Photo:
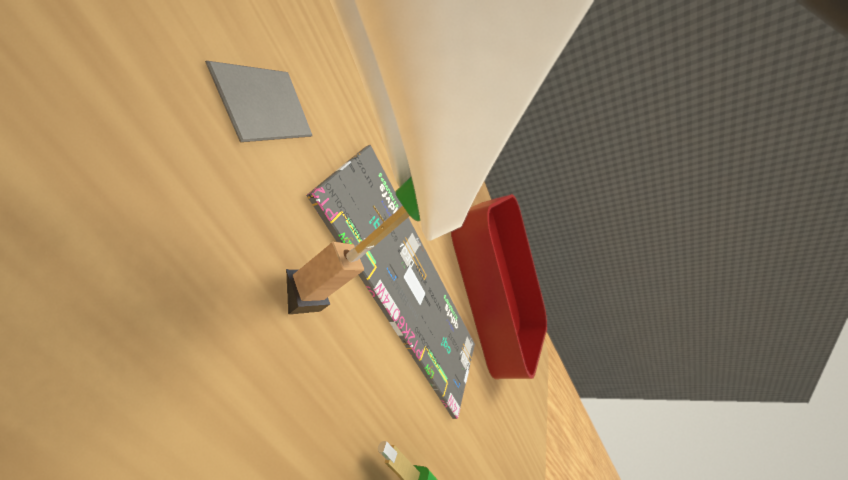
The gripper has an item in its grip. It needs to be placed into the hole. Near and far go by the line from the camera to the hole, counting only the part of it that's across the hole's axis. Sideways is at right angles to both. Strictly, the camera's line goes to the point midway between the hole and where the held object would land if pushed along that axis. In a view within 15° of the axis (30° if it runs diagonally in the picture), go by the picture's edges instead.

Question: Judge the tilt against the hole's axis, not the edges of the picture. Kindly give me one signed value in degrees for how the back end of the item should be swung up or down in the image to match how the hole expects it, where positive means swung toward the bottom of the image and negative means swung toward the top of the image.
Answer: +3°
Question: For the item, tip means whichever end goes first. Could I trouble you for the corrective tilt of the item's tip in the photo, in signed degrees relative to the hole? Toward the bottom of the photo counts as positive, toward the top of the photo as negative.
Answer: -3°
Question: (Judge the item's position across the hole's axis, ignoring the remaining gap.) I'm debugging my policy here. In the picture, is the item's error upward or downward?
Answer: Downward
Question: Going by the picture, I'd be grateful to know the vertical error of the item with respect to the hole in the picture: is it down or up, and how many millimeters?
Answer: Down, 1 mm
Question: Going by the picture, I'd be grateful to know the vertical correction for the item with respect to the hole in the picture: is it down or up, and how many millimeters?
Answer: Up, 1 mm
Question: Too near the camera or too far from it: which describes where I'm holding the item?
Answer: Too near the camera.
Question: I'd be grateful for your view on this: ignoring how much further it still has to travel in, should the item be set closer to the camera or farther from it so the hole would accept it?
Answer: farther
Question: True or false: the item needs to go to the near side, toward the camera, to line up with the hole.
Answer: False
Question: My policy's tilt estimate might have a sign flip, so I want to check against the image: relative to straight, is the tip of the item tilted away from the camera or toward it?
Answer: The tip is tilted away from the camera.
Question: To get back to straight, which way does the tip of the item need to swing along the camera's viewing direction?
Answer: Toward the camera
